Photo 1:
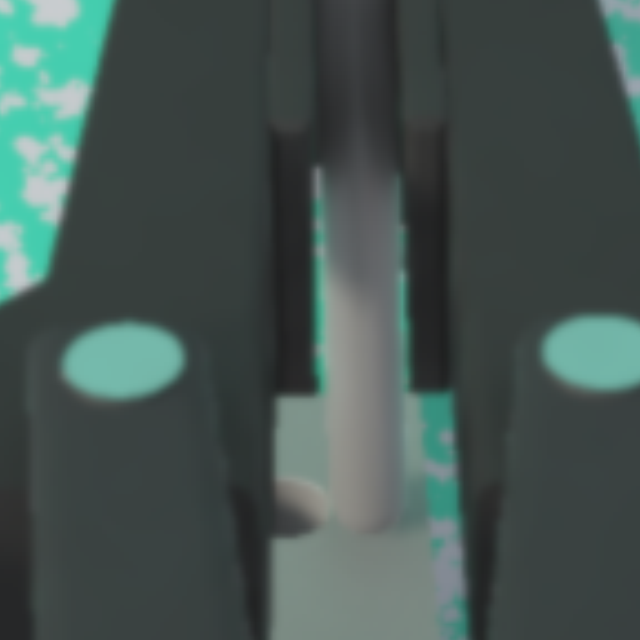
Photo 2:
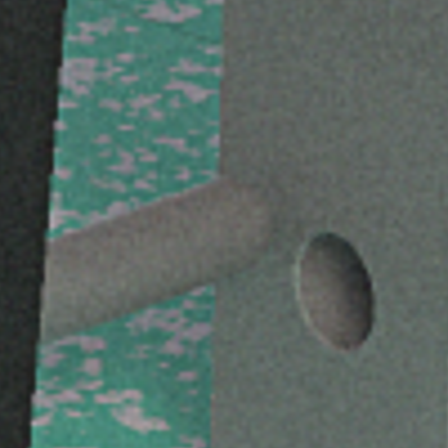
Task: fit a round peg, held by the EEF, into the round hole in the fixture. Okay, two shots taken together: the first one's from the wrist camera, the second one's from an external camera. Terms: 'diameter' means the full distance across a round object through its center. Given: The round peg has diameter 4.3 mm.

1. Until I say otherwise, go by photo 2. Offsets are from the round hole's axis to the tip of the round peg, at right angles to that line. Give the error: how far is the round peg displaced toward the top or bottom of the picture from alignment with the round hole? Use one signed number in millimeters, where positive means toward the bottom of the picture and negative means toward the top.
-4.2 mm

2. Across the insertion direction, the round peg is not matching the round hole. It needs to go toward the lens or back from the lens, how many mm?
Toward the lens, 3.2 mm.

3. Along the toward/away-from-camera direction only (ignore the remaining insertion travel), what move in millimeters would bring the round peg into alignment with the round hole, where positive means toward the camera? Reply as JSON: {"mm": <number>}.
{"mm": 3.2}

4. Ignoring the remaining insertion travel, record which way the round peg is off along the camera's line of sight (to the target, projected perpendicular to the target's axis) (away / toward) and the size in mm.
Away, 3.2 mm

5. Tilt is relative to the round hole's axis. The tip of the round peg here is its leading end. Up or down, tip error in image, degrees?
Up 3.8°

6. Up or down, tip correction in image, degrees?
Down 3.8°
